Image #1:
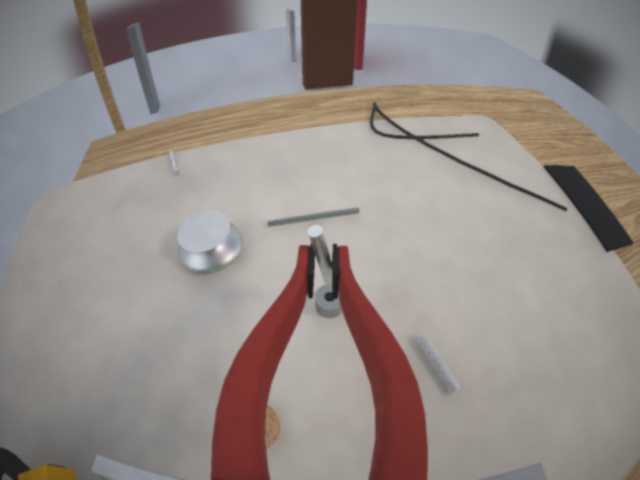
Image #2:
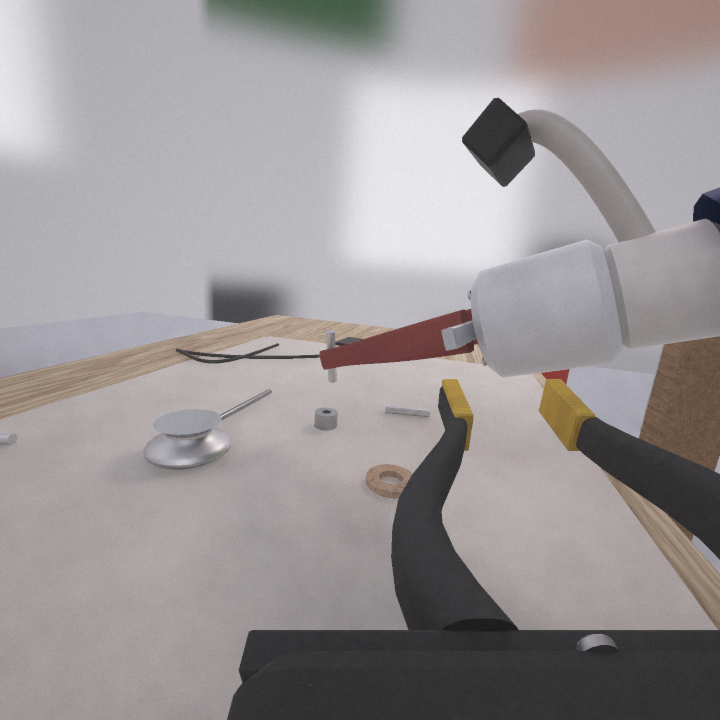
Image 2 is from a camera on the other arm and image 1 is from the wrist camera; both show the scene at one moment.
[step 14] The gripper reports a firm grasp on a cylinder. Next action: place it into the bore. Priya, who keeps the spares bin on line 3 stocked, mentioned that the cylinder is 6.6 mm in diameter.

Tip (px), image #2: (332, 380)
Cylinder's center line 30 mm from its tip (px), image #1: (319, 244)
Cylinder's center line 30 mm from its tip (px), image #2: (331, 343)
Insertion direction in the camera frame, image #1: [0.00, 0.64, 0.77]
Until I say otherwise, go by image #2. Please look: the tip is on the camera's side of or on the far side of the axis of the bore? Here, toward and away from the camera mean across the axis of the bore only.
Camera's side
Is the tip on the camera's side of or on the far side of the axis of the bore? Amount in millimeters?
Camera's side, 3 mm
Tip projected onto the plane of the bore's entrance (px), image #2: (330, 413)
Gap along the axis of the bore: 27 mm
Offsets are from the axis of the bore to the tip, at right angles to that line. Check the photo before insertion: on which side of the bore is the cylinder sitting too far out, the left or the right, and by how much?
The right, 3 mm
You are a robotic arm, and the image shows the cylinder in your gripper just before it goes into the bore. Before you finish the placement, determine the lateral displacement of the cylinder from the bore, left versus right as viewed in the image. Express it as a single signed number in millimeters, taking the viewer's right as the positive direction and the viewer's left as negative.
+3 mm
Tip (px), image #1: (329, 279)
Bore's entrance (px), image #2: (326, 411)
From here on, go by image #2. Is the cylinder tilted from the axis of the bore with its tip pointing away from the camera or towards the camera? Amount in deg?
Away, 9.2°
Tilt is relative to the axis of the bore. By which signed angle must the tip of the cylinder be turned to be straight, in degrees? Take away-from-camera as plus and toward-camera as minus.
-9.2°
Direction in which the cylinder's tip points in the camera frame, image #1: [0.18, 0.62, 0.76]
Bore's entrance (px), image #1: (329, 296)
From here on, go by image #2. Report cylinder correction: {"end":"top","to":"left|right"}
{"end":"top","to":"right"}
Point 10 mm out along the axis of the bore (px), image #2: (327, 399)
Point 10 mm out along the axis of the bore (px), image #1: (330, 288)
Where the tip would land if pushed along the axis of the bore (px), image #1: (328, 303)
